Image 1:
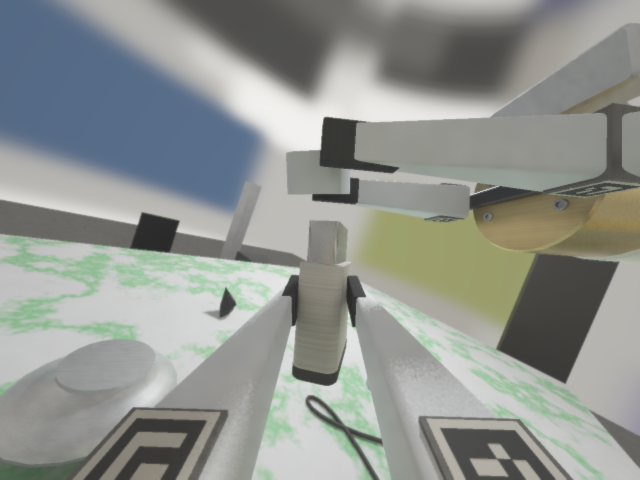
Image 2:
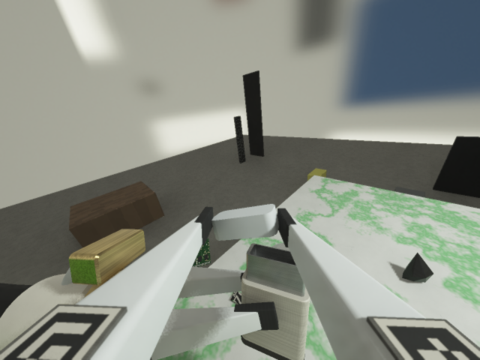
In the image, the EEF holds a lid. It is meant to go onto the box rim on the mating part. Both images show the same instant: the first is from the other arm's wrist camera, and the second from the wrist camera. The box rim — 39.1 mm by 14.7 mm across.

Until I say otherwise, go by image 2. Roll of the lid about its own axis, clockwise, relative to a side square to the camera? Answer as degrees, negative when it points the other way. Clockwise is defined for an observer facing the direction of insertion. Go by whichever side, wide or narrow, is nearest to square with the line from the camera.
24

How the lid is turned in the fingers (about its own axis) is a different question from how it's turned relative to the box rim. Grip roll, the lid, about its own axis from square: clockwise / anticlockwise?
Clockwise

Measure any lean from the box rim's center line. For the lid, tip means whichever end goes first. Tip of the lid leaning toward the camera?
Yes

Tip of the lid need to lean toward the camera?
No

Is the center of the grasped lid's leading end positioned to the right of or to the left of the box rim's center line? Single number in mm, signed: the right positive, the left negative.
-20.5

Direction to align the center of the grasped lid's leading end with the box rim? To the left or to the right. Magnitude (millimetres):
20.5 mm right

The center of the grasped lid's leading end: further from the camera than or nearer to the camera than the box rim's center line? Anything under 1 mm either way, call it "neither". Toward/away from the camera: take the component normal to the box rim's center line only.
Further

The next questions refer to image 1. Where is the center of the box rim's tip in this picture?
(331, 225)

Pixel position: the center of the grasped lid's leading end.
(323, 194)

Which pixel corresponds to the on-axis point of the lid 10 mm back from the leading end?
(323, 171)

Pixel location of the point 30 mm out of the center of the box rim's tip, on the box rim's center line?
(334, 173)

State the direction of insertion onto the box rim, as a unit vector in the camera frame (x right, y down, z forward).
[-0.07, 1.00, -0.05]

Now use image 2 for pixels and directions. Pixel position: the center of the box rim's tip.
(276, 254)

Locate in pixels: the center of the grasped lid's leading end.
(247, 231)

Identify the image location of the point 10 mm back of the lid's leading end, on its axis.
(244, 218)

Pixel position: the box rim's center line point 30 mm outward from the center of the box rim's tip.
(278, 212)

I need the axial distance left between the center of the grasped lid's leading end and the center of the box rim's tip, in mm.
12.2

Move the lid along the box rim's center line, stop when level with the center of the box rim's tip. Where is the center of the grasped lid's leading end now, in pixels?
(247, 247)

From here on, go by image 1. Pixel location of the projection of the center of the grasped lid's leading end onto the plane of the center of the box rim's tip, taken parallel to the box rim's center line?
(321, 220)

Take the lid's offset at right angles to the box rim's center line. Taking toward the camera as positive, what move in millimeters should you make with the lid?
-20.5 mm

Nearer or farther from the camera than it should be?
nearer
